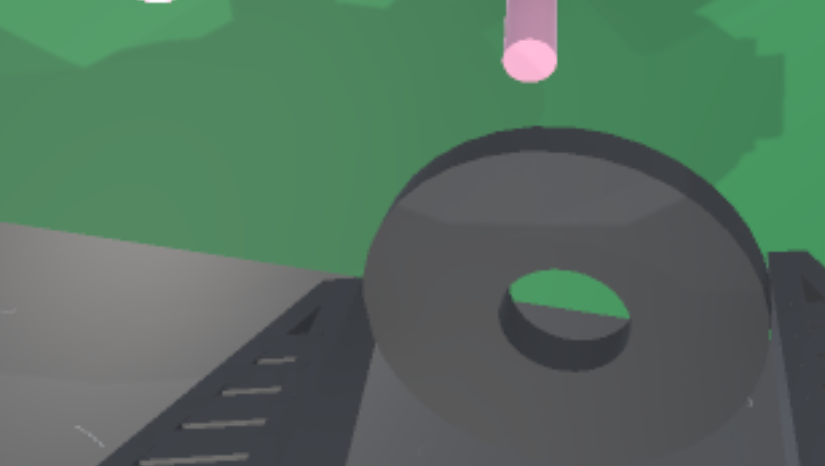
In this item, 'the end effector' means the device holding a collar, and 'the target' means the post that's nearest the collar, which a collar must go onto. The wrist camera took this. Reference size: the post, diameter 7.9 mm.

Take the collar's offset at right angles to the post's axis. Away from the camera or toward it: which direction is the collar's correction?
Toward the camera.
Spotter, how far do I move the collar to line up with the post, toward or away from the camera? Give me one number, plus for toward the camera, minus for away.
+3.9 mm
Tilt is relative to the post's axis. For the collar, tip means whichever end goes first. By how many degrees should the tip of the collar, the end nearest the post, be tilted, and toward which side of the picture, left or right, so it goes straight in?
12° to the left
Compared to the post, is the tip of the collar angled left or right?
Right.
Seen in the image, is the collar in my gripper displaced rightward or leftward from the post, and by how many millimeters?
Rightward, 5.9 mm
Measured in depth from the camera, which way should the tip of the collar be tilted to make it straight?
Toward the camera
